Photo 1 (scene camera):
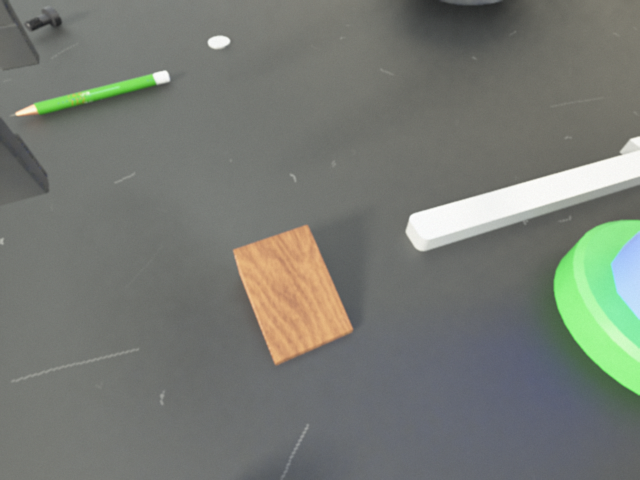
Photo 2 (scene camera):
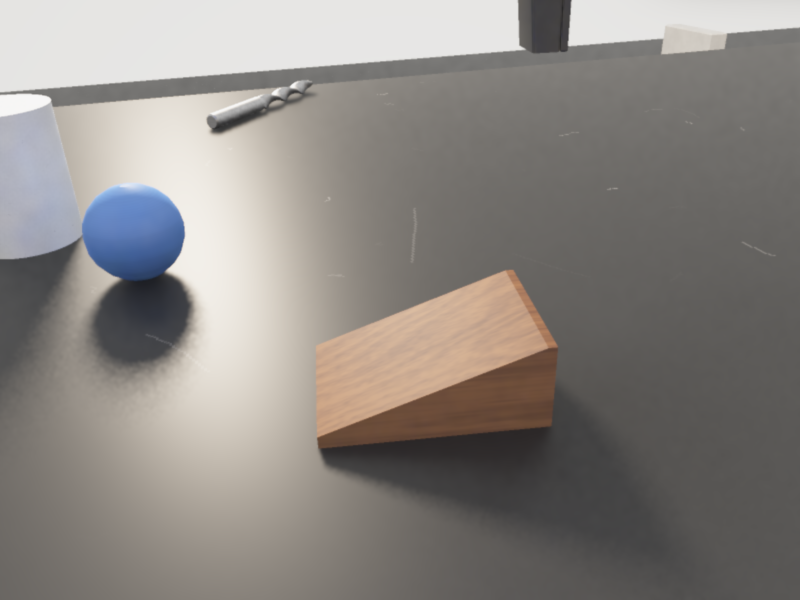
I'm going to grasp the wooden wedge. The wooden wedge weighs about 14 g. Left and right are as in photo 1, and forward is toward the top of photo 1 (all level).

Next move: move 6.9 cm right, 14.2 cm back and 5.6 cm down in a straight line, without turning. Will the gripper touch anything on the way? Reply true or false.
true
